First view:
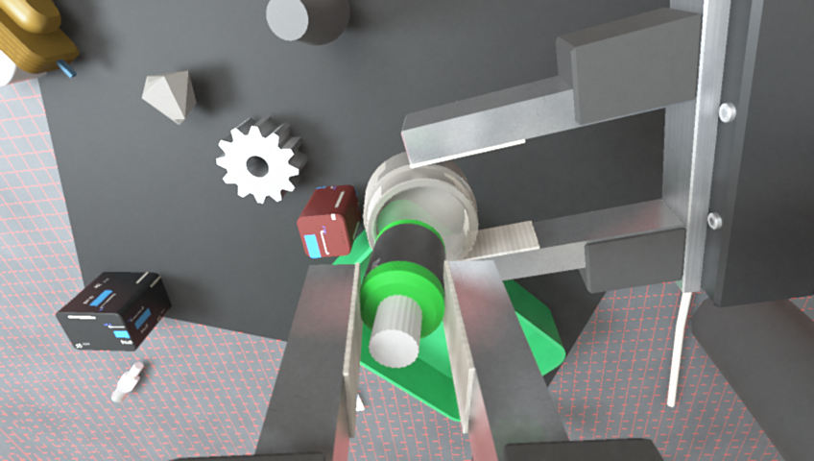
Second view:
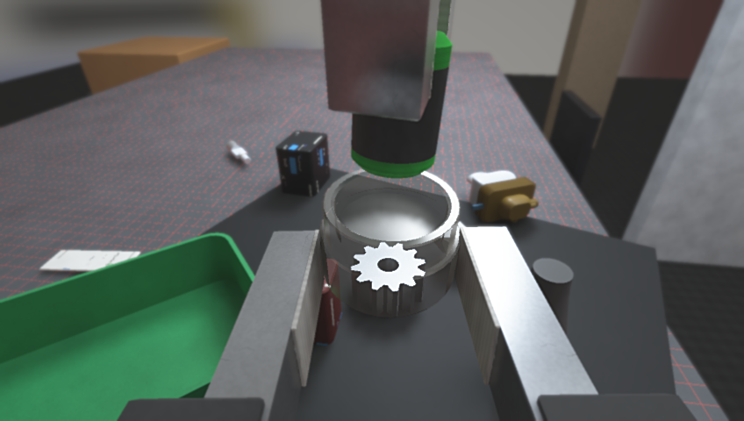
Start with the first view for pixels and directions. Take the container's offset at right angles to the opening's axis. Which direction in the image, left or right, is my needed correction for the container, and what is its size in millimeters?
Right, 4.5 mm
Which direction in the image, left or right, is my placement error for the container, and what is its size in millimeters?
Left, 4.5 mm
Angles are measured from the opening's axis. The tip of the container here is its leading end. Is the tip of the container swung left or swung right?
It's swung right.
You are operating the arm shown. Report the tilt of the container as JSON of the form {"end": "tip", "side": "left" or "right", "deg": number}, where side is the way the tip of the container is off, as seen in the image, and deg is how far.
{"end": "tip", "side": "right", "deg": 8}
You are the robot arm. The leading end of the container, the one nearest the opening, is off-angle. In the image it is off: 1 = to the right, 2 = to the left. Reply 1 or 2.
1
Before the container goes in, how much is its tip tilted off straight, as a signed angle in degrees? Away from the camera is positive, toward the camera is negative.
+2°
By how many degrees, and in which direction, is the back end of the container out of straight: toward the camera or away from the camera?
2°, toward the camera
